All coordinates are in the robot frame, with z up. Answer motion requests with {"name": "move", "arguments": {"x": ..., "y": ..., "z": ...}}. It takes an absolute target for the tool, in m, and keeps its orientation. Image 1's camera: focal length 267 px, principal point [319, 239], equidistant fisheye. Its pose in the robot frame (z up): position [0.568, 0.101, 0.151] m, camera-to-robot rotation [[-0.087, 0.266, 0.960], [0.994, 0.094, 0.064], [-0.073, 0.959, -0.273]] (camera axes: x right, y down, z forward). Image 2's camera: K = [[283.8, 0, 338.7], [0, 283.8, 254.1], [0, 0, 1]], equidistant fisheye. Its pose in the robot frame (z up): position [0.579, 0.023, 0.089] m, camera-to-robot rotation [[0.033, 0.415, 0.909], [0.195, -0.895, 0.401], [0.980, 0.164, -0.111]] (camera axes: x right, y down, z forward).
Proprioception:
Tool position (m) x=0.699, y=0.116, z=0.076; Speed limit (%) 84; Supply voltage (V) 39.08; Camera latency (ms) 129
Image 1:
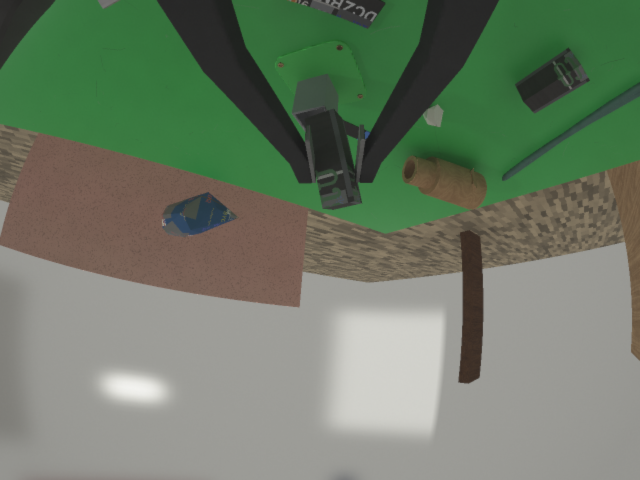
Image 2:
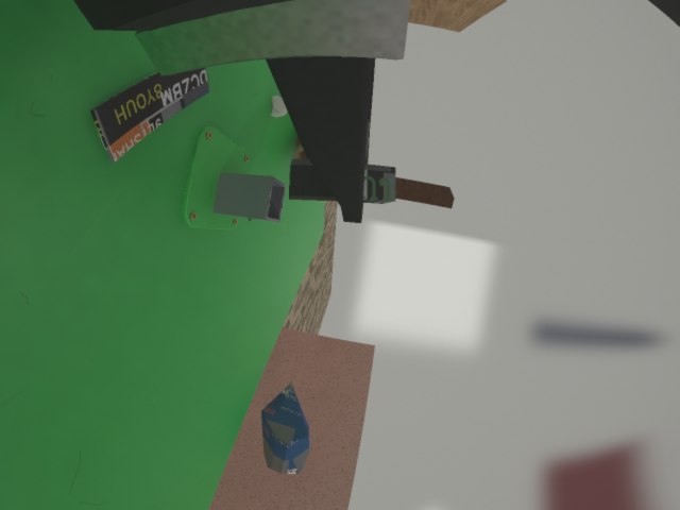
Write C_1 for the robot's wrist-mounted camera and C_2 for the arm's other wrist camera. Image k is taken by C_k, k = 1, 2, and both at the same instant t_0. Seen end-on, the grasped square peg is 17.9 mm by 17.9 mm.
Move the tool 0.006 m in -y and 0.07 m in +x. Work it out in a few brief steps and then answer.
Now at x=0.699, y=0.116, z=0.076
Move by x=0.070, y=-0.006, z=0.000
x: 0.699 + 0.070 = 0.769
y: 0.116 - 0.006 = 0.110
z: 0.076 + 0.000 = 0.076
Answer: {"name": "move", "arguments": {"x": 0.769, "y": 0.110, "z": 0.076}}
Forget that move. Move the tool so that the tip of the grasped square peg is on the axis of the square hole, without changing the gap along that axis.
{"name": "move", "arguments": {"x": 0.711, "y": 0.110, "z": 0.076}}
